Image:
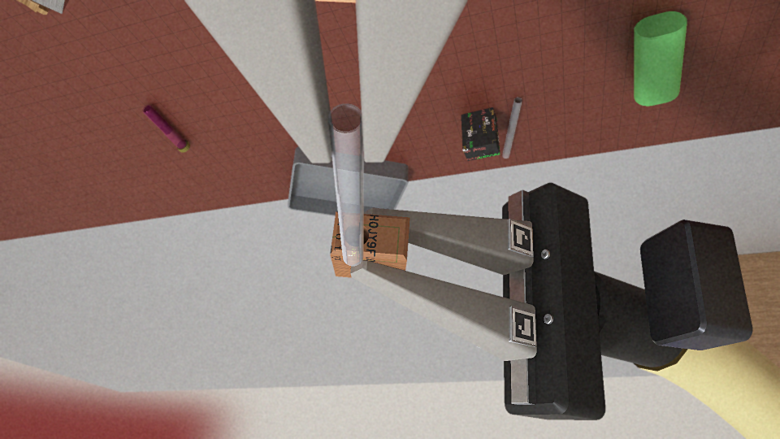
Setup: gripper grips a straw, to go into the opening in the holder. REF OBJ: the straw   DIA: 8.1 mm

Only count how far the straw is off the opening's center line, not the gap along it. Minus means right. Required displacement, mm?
-2.4 mm
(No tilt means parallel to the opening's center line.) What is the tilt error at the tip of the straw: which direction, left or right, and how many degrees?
Left, 2°
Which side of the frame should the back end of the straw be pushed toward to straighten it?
Left
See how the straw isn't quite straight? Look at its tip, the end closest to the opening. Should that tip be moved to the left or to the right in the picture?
Right
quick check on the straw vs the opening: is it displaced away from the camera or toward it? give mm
toward the camera, 13.4 mm
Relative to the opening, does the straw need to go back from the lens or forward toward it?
Back from the lens, 13.4 mm.
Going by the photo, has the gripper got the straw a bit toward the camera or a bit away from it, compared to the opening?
A bit toward the camera, 13.4 mm.
